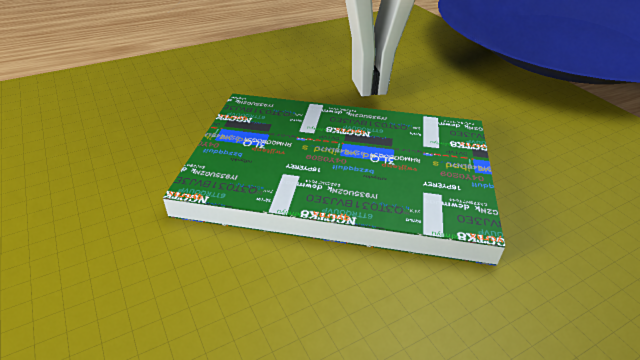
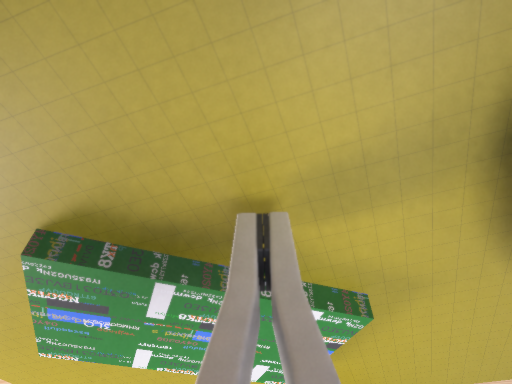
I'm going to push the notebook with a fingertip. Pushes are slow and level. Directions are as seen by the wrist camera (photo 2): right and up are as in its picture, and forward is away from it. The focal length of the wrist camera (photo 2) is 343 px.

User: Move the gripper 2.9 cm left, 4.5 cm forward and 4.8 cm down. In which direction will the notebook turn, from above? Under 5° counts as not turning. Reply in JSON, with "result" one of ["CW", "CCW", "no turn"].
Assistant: {"result": "no turn"}
